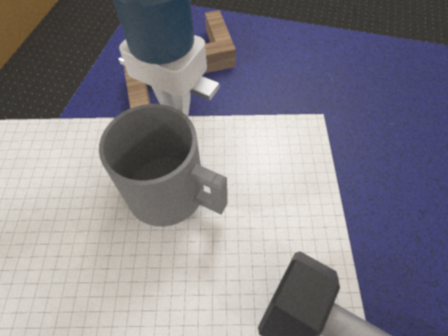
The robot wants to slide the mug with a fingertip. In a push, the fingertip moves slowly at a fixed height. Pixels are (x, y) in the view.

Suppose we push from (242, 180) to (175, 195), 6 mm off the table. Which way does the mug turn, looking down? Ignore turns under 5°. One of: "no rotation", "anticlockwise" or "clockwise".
clockwise
